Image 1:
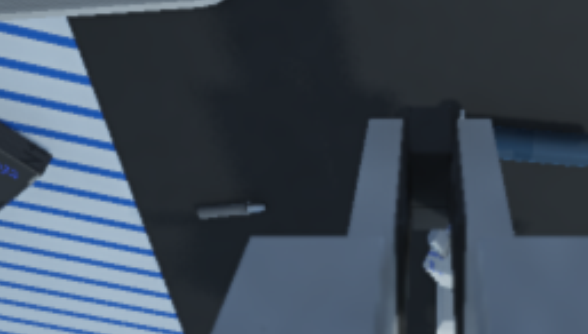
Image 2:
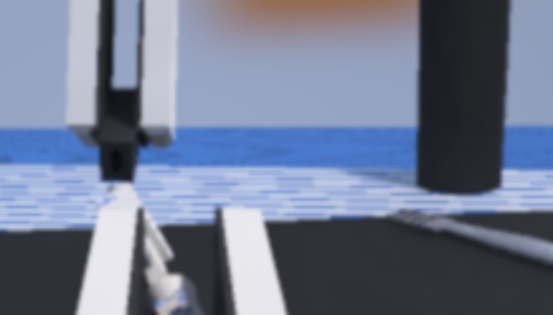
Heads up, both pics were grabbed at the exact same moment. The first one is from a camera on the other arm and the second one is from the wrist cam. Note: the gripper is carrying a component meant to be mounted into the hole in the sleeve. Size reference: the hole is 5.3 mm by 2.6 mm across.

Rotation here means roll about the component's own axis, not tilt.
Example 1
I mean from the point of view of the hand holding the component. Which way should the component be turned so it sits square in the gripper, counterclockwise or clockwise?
Clockwise
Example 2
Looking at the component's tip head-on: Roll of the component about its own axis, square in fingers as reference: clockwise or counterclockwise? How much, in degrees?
25 degrees clockwise
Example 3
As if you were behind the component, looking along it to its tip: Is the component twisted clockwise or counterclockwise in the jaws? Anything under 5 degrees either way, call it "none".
Counterclockwise
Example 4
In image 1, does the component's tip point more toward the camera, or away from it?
Toward
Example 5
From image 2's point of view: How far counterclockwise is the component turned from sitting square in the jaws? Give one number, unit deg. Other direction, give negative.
25
